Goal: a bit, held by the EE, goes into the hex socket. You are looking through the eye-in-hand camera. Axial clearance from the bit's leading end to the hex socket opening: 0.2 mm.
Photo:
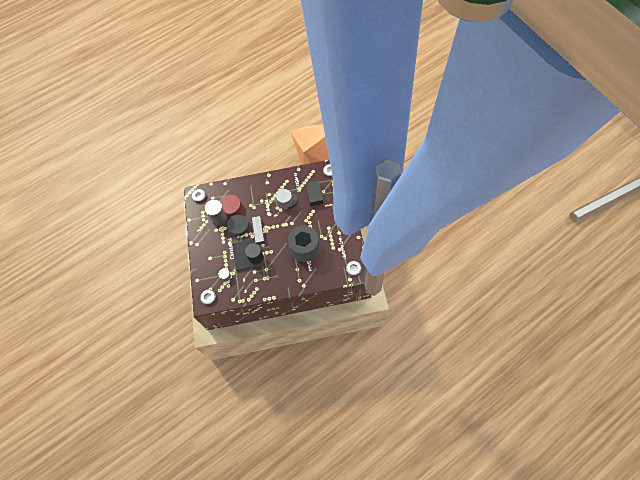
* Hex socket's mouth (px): [303, 239]
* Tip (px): [372, 288]
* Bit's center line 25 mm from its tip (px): [377, 253]
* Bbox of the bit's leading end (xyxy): [364, 280, 380, 296]
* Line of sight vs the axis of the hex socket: 25.4°
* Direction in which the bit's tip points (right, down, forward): [0.07, 0.45, 0.89]
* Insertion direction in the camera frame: [0.06, 0.43, 0.90]
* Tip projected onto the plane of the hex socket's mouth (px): [372, 288]
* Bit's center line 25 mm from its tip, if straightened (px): [377, 256]
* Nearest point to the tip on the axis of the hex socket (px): [302, 238]
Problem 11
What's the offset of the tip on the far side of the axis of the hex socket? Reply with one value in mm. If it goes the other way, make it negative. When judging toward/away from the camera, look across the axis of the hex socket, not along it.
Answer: -17.6
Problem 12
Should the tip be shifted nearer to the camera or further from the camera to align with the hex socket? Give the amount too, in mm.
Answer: 17.6 mm further
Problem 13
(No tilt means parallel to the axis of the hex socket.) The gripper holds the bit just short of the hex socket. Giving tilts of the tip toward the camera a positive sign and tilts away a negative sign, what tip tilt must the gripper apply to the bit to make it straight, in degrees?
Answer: -1.7°
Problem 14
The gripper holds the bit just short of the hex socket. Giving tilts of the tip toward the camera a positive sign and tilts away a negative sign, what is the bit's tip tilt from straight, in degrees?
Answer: +1.7°
